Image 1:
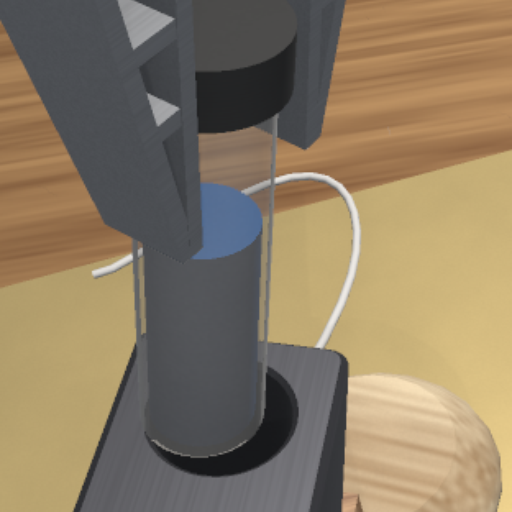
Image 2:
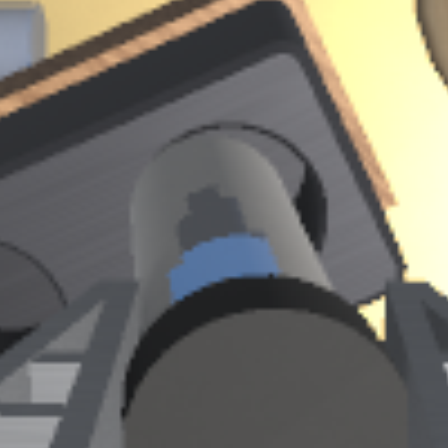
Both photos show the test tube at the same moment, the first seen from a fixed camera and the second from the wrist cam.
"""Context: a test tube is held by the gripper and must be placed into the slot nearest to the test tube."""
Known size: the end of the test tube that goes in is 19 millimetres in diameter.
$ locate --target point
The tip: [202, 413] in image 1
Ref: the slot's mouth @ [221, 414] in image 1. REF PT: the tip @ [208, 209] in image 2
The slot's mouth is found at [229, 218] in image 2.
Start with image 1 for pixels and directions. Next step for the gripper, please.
Tilt the test tube's tail end 2.6 degrees left and 2.7 degrees towards the camera, pivoting on its tip. Move the test tube 3 mm right. Then push it straight in.
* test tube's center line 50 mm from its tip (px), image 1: [202, 163]
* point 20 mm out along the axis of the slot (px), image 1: [217, 330]
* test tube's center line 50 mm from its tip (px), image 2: [244, 348]
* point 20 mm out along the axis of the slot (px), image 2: [232, 264]
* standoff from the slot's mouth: 2 mm
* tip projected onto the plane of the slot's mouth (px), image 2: [208, 205]
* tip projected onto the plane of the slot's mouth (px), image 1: [203, 420]

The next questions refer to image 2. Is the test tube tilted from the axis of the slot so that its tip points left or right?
left

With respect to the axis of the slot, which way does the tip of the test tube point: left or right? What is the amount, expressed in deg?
left, 3.7 degrees
